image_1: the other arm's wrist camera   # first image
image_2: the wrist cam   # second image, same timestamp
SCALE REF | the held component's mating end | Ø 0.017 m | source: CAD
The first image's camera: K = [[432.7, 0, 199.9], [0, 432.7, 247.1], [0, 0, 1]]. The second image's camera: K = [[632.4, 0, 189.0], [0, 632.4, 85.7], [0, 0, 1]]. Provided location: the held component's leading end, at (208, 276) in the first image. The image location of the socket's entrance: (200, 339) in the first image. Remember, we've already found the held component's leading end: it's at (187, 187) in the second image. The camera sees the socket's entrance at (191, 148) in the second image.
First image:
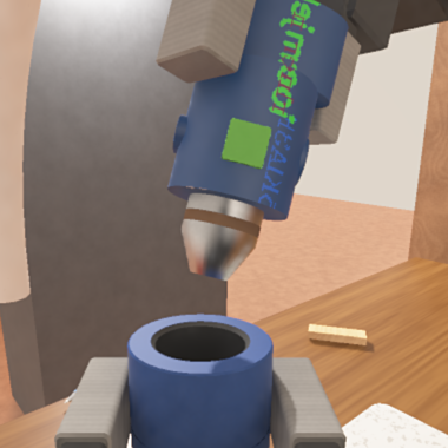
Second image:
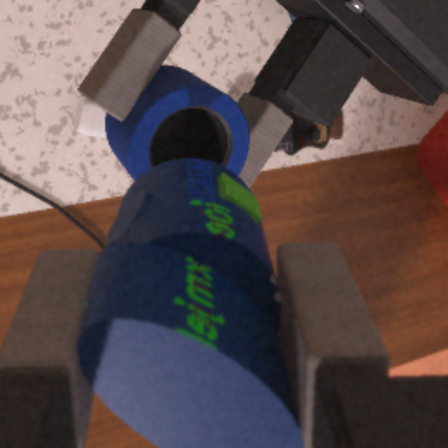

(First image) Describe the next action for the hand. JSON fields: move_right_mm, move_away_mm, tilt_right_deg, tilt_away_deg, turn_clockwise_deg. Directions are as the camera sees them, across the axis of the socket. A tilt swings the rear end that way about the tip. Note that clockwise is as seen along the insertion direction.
{"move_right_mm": -1.8, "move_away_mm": -6.7, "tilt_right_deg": -14, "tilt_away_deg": -14, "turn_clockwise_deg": 0}
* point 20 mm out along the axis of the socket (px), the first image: (200, 246)
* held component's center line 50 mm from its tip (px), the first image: (263, 59)
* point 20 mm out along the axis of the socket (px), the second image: (226, 180)
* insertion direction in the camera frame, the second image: [-0.35, -0.23, 0.91]
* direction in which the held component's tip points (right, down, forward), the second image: [-0.02, -0.28, 0.96]
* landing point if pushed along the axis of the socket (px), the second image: (169, 168)
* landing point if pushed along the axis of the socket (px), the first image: (208, 327)
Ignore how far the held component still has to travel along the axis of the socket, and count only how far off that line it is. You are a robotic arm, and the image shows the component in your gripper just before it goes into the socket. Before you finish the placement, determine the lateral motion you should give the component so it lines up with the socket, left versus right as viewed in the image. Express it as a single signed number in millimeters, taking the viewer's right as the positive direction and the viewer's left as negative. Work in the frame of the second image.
+5.6 mm
